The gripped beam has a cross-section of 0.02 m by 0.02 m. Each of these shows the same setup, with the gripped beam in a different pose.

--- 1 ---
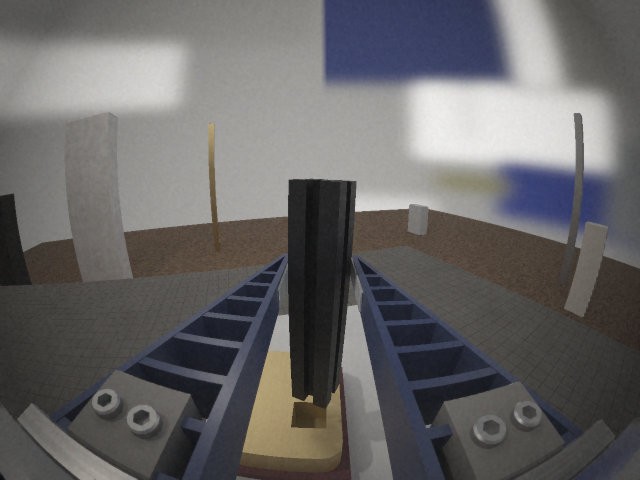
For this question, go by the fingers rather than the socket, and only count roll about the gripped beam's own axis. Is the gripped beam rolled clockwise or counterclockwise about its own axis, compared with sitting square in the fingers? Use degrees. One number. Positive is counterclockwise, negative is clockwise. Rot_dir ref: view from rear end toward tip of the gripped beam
-23

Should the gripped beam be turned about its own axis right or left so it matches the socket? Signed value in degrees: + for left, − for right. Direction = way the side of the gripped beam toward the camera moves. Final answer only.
-23

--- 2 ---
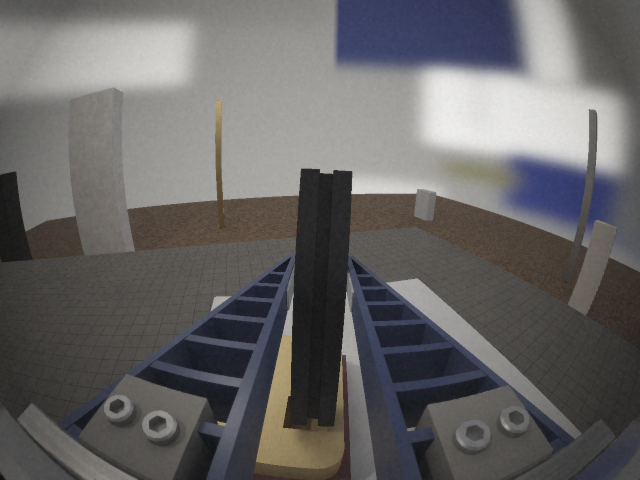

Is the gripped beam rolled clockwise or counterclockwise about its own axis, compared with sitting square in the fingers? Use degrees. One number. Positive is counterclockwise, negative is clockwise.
0

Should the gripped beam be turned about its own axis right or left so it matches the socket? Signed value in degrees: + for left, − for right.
2

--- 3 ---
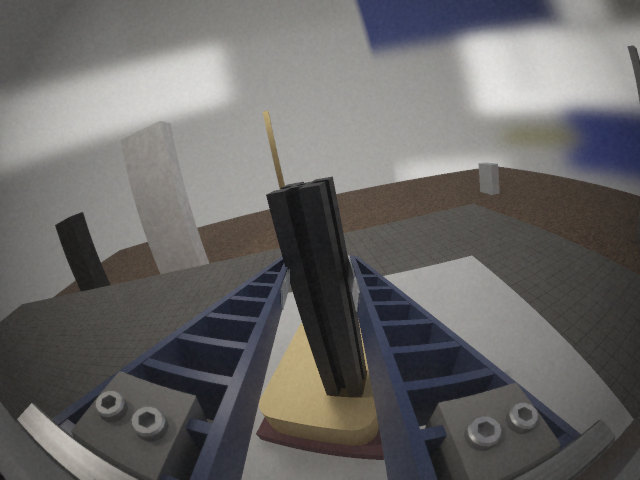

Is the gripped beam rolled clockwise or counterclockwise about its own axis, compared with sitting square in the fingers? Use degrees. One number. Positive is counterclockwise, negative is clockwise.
-15

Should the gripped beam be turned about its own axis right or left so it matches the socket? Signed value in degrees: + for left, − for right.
0

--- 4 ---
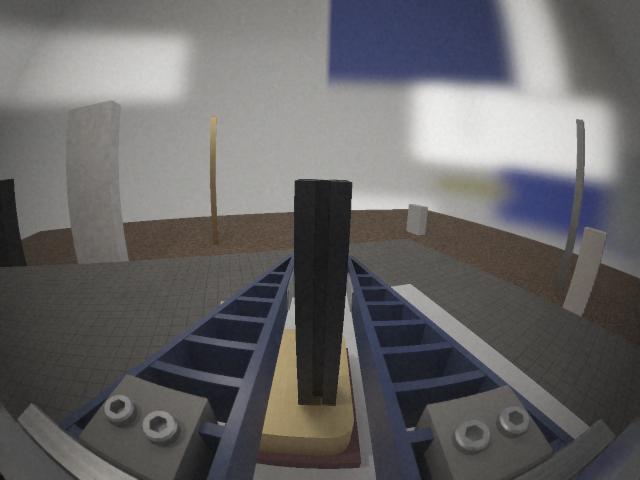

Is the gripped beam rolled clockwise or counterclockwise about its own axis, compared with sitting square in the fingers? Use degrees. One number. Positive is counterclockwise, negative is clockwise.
0

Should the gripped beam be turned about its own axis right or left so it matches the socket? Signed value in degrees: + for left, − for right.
0

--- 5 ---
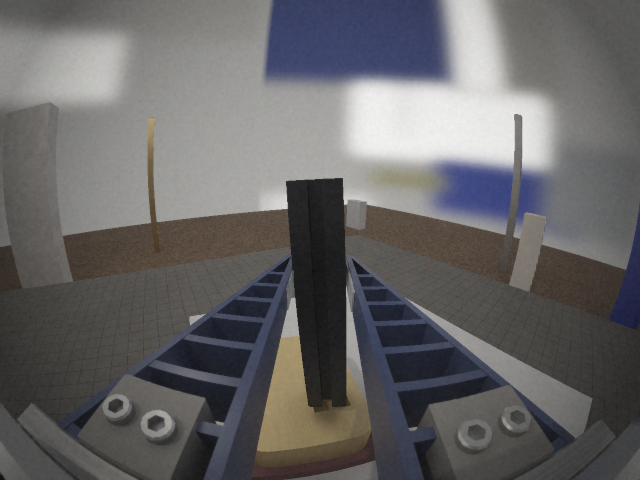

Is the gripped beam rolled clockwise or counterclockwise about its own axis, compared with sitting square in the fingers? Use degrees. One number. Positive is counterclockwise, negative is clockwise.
-2

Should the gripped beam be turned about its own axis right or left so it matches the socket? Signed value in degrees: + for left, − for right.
-17

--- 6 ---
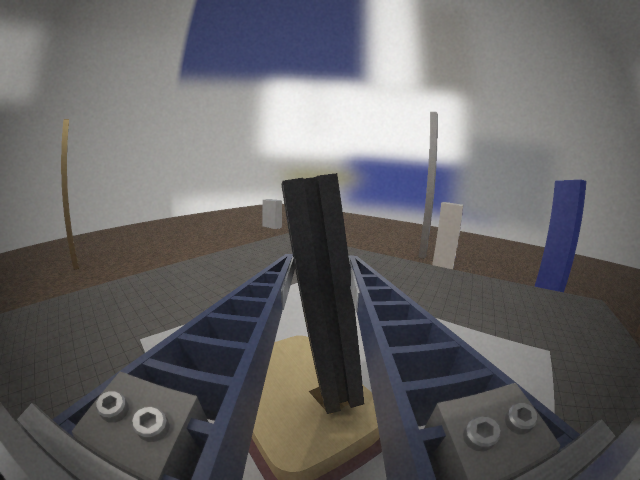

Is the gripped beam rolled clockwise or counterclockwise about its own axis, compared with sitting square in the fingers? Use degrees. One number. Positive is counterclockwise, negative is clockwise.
11

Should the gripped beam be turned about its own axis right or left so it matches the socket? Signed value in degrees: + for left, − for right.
-23

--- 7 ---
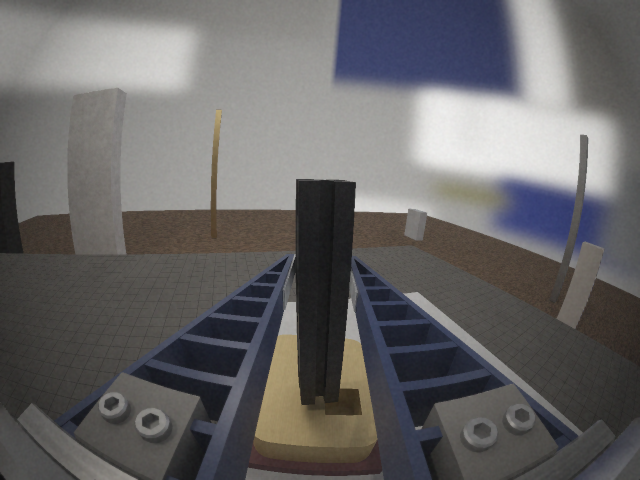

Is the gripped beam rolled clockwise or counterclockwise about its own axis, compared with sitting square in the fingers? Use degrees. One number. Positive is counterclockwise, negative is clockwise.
9

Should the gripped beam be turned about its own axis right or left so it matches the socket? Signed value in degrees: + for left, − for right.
9

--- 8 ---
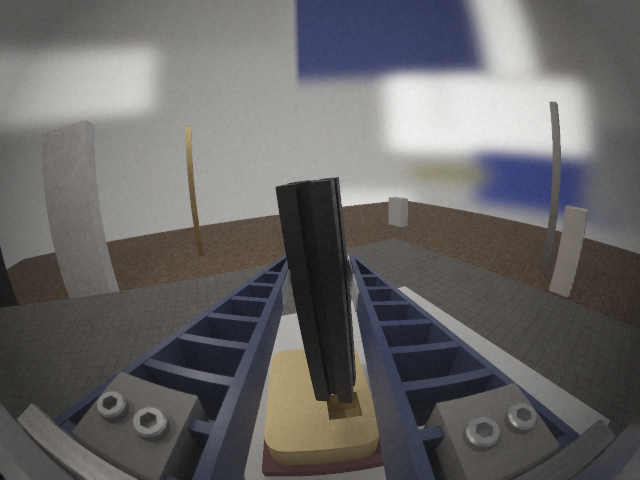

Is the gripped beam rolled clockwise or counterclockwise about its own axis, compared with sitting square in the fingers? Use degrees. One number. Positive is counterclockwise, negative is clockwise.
-11

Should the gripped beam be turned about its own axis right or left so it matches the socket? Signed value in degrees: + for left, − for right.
-17
